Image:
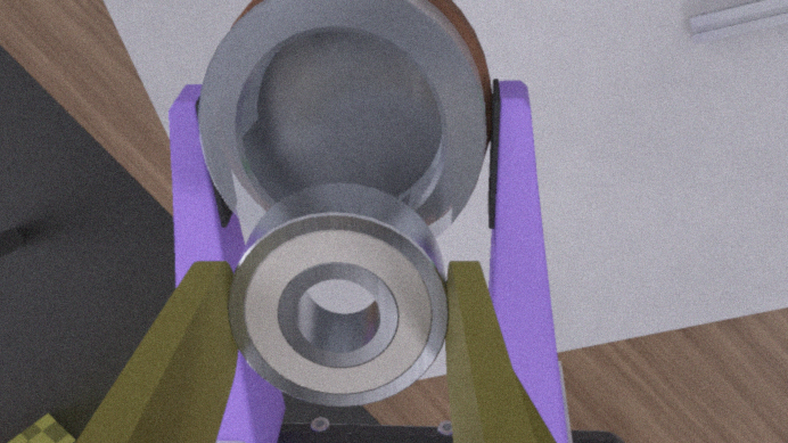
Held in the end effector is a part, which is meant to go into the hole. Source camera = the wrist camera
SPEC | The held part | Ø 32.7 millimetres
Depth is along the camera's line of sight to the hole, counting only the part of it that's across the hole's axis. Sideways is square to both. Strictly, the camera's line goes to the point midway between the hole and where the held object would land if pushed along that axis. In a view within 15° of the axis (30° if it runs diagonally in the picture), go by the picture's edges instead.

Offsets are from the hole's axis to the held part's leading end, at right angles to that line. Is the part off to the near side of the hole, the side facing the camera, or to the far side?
far
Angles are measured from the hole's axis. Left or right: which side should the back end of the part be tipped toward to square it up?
Left
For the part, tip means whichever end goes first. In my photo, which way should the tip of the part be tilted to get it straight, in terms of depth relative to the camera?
Toward the camera
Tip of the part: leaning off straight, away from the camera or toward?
Away
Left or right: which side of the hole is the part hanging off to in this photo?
right
